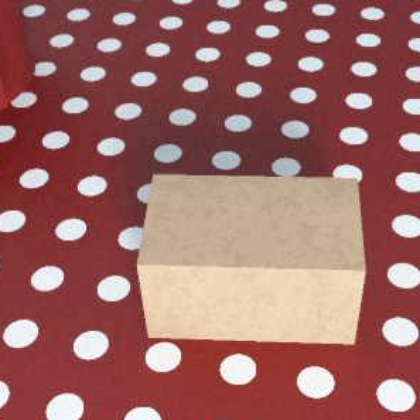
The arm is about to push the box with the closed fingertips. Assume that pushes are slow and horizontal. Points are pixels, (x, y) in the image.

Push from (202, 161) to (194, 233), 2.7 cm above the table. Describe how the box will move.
It slides, and turns counterclockwise by about 35° (seen from above).
